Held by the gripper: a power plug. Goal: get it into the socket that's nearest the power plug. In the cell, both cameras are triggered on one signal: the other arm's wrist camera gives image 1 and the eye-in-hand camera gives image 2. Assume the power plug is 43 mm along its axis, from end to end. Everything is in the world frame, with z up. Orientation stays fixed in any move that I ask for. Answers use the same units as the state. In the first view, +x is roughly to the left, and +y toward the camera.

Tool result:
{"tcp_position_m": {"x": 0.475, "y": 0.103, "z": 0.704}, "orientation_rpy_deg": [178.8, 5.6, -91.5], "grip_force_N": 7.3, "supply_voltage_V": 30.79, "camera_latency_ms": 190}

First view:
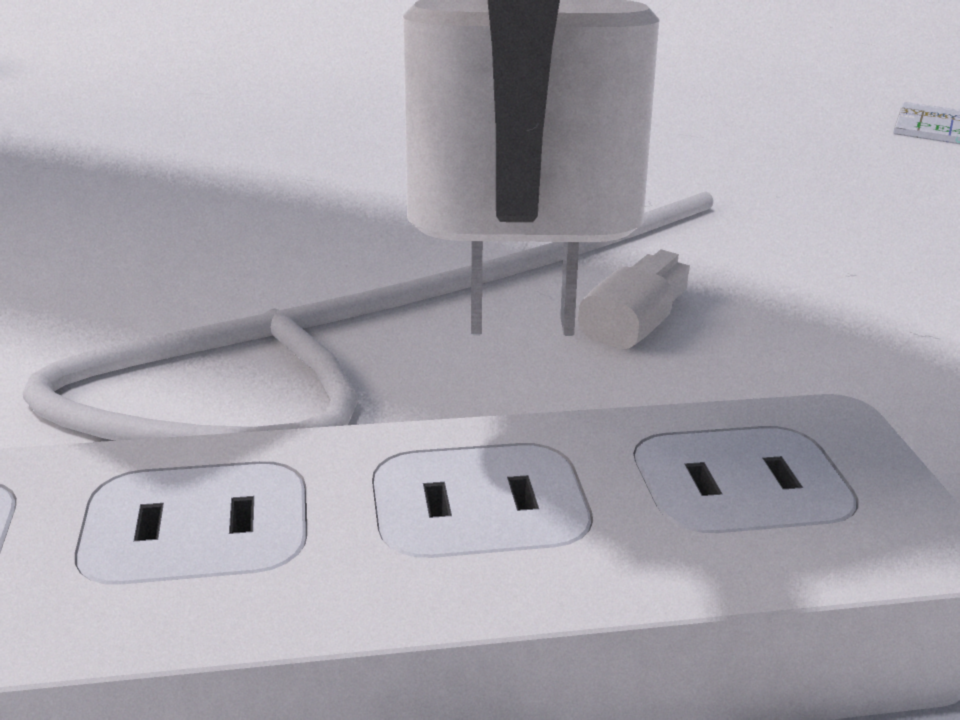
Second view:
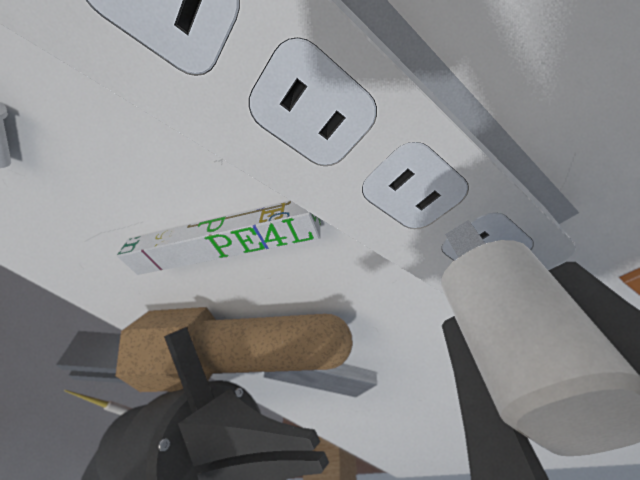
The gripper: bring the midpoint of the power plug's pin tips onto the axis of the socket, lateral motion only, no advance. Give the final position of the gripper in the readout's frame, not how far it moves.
{"x": 0.480, "y": 0.110, "z": 0.704}
